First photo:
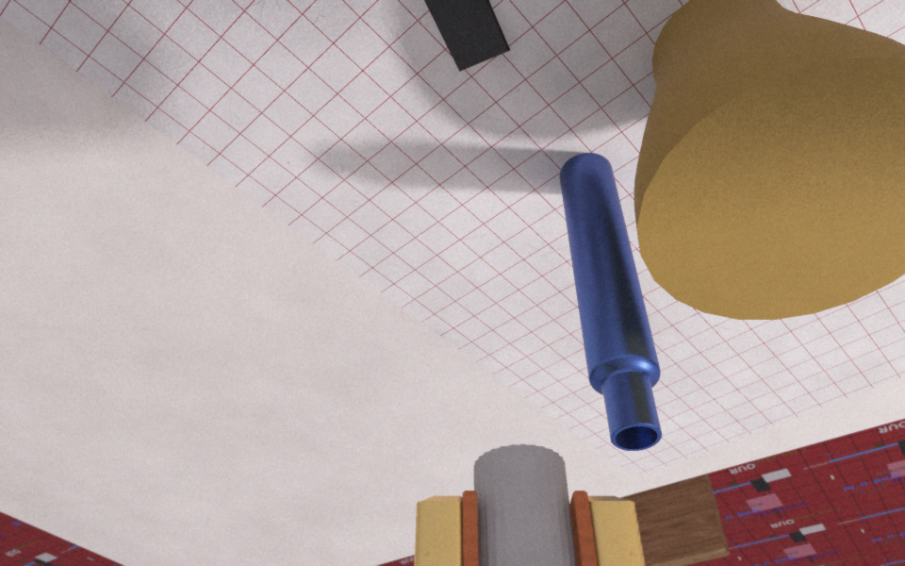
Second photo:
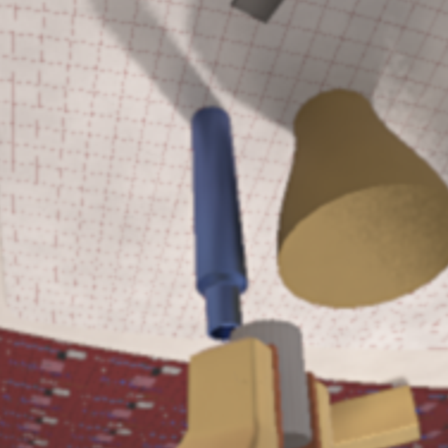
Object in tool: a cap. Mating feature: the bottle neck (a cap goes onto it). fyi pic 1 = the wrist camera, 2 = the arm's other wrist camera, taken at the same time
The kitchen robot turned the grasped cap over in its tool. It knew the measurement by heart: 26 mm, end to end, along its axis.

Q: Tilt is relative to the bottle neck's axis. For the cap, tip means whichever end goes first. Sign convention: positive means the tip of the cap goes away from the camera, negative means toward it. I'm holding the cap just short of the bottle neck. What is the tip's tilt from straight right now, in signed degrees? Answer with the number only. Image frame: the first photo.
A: -4
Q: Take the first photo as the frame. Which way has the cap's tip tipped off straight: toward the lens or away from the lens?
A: Toward the lens, by 4°.
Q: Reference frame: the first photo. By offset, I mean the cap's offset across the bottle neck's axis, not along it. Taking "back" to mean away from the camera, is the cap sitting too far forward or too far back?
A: too far forward
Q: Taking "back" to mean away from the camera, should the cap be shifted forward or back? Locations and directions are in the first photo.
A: back
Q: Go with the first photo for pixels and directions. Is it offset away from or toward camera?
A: Toward
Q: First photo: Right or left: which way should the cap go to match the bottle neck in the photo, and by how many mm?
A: Right, 24.5 mm
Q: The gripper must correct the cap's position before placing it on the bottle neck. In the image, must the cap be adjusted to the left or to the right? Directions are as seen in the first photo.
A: To the right
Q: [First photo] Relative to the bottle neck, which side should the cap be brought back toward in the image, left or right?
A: Right
